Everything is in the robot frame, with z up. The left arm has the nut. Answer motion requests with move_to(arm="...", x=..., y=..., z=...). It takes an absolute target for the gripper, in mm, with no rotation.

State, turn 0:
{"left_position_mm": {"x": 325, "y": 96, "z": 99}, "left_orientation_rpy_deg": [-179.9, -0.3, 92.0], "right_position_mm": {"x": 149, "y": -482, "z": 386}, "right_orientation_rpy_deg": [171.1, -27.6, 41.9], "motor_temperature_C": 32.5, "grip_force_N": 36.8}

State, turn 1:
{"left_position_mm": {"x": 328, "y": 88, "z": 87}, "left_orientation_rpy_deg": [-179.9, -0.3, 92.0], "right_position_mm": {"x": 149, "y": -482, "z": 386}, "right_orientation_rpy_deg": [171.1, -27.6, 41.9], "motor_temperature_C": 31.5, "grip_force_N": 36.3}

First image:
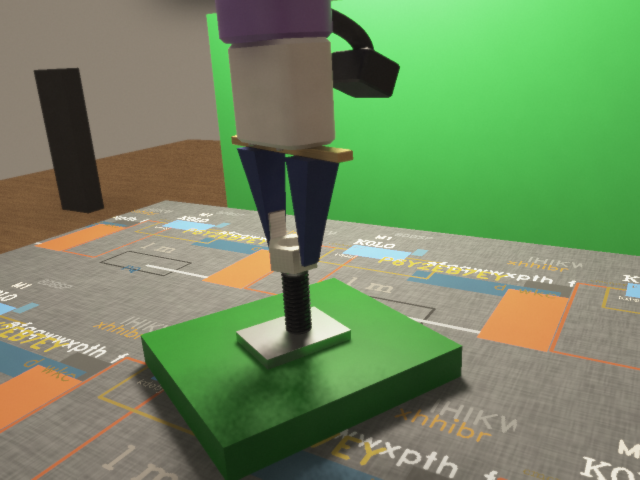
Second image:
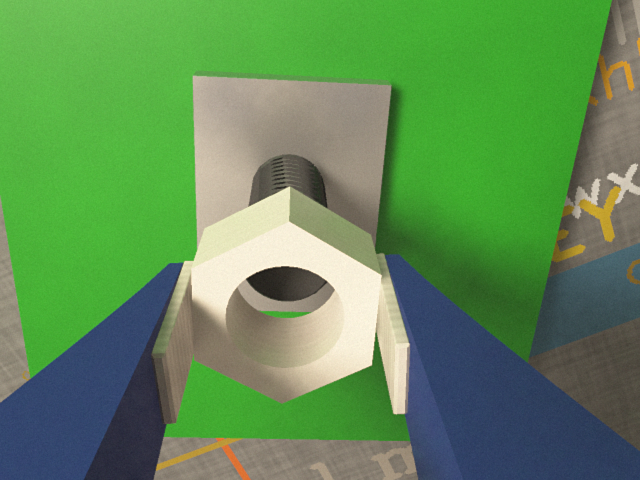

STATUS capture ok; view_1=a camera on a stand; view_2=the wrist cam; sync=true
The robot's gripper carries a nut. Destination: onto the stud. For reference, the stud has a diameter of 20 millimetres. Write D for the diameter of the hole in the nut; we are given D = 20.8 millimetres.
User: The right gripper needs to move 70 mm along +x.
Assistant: move_to(arm="right", x=219, y=-482, z=386)
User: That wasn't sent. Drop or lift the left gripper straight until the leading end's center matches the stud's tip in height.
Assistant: move_to(arm="left", x=328, y=88, z=82)
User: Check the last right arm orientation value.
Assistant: [171.1, -27.6, 41.9]
